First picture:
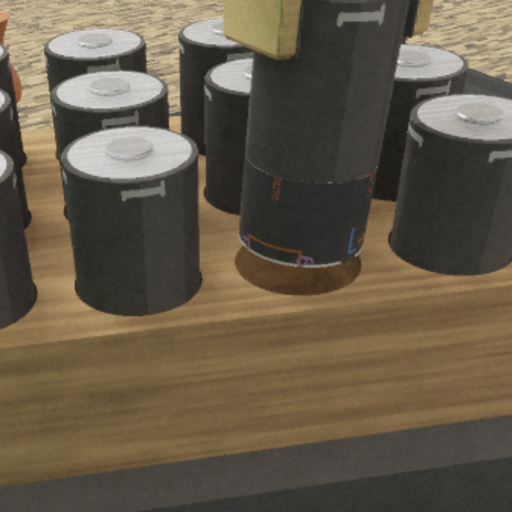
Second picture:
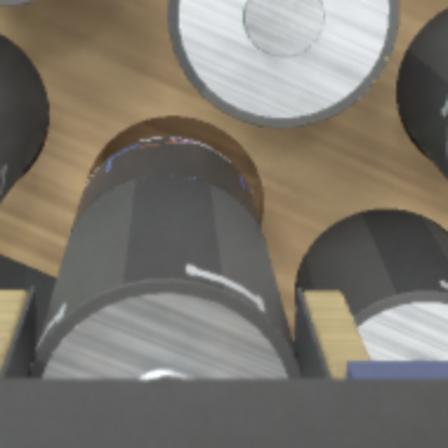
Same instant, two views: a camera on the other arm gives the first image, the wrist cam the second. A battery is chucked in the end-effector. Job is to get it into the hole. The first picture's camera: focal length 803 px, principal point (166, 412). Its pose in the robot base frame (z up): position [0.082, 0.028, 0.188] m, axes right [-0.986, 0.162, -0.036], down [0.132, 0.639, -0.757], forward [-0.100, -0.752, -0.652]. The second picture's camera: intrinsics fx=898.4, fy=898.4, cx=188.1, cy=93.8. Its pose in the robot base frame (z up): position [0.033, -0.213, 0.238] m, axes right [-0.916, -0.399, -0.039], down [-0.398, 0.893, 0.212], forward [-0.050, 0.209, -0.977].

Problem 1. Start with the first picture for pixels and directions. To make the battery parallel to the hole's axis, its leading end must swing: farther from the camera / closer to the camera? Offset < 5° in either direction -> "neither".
neither
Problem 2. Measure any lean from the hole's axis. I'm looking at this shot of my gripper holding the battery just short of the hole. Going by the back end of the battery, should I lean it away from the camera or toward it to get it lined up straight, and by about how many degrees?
Toward the camera, 2.0°
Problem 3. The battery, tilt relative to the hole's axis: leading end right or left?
left
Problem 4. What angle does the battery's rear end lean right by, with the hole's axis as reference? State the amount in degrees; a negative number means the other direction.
2.7
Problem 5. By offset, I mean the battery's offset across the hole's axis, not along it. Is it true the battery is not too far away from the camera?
Yes
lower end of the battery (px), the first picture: (300, 238)
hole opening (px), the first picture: (297, 261)
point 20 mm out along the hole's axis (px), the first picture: (303, 193)
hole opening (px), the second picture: (174, 203)
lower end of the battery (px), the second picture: (167, 223)
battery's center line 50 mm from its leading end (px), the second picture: (165, 363)
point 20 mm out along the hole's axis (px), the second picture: (167, 242)
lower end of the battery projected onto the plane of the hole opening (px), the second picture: (169, 209)
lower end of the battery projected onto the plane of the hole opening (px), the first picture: (298, 264)
